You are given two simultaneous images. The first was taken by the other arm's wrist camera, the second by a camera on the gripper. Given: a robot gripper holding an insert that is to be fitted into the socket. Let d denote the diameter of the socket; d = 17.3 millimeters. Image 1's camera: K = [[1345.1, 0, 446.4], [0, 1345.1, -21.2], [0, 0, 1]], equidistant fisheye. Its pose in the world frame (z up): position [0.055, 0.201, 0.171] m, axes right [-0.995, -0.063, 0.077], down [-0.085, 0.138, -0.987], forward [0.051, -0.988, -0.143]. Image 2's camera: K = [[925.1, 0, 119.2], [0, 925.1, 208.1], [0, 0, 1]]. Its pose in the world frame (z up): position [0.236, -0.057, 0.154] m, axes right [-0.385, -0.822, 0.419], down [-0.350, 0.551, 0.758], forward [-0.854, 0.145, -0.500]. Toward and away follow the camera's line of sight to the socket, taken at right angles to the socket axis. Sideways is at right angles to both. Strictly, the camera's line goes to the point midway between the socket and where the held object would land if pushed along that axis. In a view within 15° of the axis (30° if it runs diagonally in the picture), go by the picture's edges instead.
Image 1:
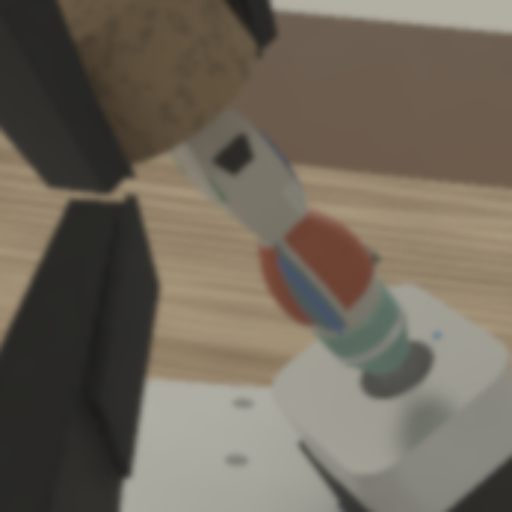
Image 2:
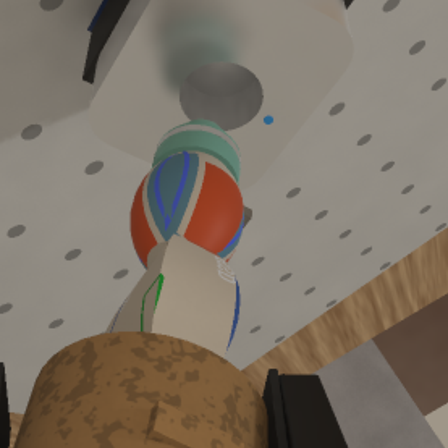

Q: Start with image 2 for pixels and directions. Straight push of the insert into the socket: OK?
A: Not yet. Swing the insert's tail end 5° right and 4° to the far side, pivoting on its tip. Shift the insert 3.9 mm right and 4.4 mm to the near side. Then slide it straight in.
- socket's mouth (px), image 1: (396, 369)
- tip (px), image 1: (389, 356)
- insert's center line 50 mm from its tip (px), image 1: (251, 189)
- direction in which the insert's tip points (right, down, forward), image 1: [0.49, 0.76, 0.43]
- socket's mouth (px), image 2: (221, 97)
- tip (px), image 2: (201, 138)
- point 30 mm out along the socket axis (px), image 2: (221, 190)
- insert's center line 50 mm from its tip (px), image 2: (170, 304)
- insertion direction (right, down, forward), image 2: [0.08, -0.66, 0.75]
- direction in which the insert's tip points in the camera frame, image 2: [0.17, -0.60, 0.79]
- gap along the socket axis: 8.4 mm
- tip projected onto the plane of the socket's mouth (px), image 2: (202, 114)
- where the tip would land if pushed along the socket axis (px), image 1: (406, 383)
